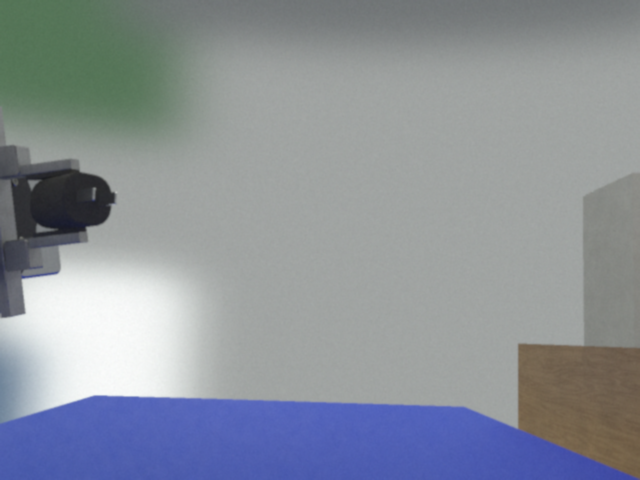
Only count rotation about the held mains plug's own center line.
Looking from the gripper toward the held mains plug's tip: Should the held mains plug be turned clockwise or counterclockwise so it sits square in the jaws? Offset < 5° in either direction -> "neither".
Clockwise
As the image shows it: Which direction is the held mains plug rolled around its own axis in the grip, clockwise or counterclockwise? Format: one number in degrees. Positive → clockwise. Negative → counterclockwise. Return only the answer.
+11.3
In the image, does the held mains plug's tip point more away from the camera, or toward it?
Toward
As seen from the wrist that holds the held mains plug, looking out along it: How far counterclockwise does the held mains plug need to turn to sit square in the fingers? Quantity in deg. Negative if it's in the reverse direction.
-11.3
